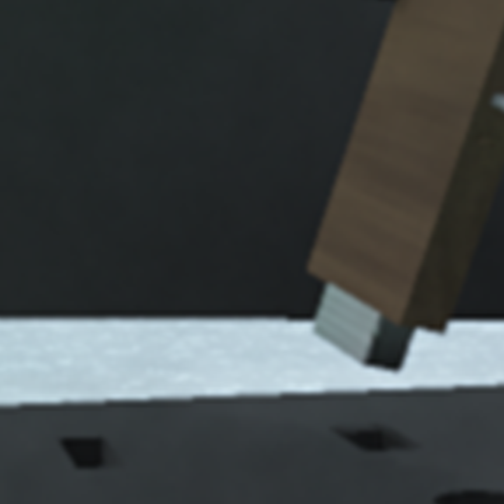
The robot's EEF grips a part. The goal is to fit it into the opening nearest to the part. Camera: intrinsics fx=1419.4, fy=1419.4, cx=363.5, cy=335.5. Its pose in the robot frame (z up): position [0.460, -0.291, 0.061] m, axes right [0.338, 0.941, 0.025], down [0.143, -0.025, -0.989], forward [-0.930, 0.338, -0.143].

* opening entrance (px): [374, 437]
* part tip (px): [355, 352]
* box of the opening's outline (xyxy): [332, 425, 419, 450]
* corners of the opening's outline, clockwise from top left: [332, 427], [380, 425], [419, 447], [368, 450]
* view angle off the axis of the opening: 78°
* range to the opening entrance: 21.5 cm
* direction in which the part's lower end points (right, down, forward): [-0.32, 0.93, 0.17]
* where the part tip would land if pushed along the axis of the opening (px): [353, 440]
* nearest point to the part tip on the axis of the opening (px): [377, 350]

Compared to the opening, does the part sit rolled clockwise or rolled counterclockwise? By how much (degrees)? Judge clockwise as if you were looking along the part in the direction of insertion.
13° counterclockwise

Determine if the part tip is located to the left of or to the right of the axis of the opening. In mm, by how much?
3.2 mm left

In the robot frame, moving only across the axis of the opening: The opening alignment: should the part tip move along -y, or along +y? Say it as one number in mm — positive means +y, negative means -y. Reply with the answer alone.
4.0

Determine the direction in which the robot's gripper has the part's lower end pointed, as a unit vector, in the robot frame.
[-0.14, -0.27, -0.95]

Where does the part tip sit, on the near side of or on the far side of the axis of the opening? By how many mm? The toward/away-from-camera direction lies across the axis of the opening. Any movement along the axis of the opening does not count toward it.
Hard to tell from this view: probably between 10.0 mm to the near side and 1.0 mm to the far side. A closer look or another angle would help.

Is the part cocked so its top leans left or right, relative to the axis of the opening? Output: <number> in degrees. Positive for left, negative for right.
-17

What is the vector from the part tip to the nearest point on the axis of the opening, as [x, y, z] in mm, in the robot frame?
[-1.7, 4.0, 0.0]
